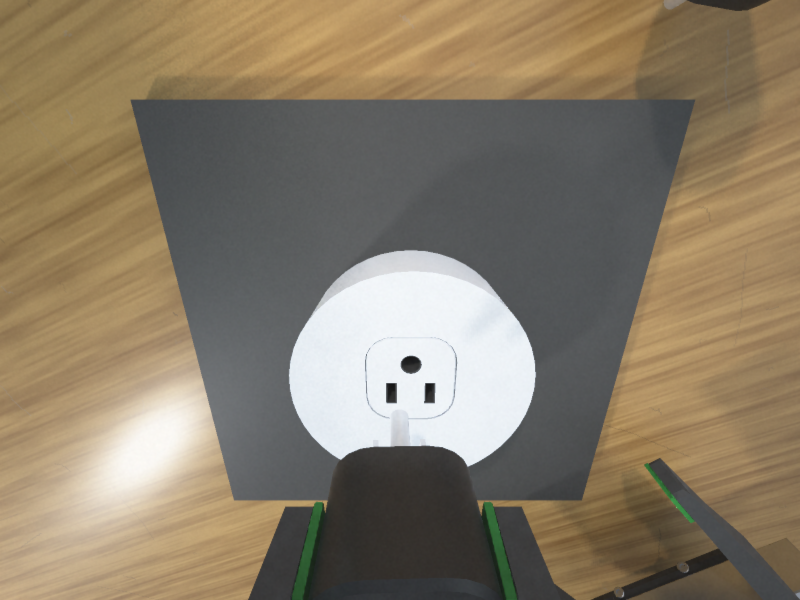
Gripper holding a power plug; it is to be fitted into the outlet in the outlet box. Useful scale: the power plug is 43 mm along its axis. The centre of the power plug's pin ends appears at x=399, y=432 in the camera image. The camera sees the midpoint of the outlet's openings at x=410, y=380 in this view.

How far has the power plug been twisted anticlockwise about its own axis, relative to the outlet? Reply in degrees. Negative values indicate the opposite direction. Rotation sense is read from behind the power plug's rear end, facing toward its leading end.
0.0
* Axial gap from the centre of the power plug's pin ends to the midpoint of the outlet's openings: 20.1 mm
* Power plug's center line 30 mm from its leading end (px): x=402, y=551

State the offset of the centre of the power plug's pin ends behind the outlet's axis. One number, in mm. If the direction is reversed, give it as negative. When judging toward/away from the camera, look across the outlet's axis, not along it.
2.7

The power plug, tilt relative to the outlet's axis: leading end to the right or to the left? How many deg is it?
Left, 1.4 degrees
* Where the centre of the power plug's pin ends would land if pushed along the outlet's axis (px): x=399, y=387
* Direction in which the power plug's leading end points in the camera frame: [-0.02, -0.36, 0.93]
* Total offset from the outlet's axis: 4.6 mm
